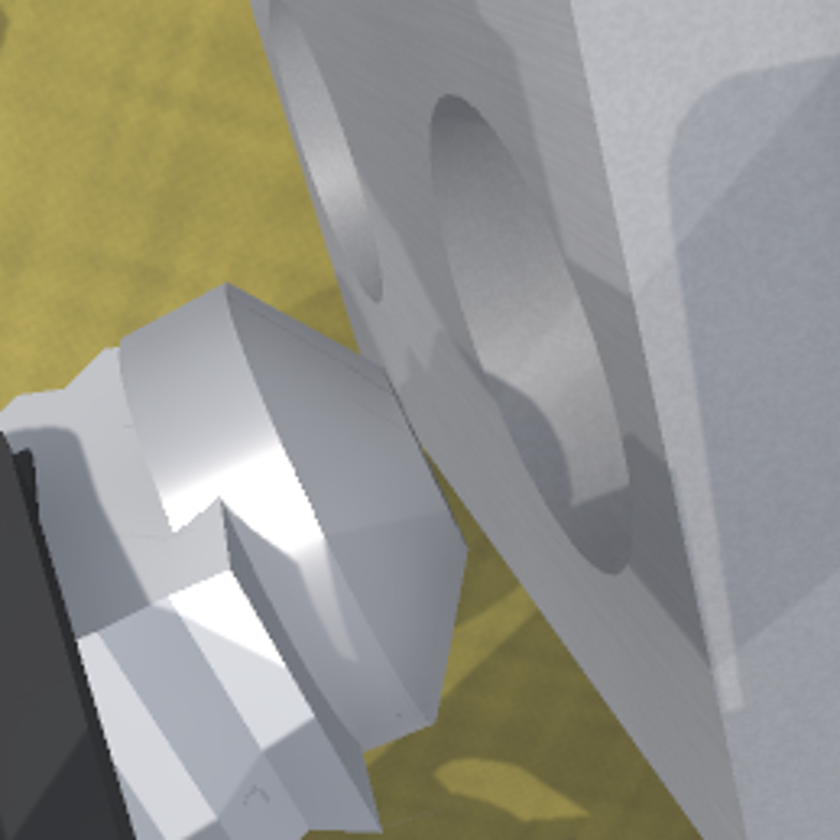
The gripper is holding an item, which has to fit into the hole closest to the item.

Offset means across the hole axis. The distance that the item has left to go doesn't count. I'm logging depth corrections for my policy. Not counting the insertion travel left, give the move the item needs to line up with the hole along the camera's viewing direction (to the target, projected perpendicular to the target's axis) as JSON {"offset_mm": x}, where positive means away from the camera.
{"offset_mm": 6.2}

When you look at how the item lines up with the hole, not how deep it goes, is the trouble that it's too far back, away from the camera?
No

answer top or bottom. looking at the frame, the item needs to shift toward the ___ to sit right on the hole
top

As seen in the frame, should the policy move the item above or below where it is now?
Above

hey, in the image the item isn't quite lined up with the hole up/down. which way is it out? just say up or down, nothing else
down

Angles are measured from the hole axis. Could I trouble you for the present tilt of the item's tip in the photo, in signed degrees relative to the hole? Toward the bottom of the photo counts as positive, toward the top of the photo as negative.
-5°

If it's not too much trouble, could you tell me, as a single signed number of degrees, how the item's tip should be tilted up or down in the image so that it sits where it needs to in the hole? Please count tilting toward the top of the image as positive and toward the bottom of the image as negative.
-5°

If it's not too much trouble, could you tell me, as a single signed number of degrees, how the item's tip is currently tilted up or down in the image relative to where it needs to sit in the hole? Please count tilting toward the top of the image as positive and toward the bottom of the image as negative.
+5°

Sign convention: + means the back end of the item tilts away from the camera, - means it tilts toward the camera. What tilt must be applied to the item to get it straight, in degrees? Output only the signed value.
-8

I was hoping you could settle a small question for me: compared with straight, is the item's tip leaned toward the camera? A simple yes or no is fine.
Yes

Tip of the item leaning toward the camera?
Yes
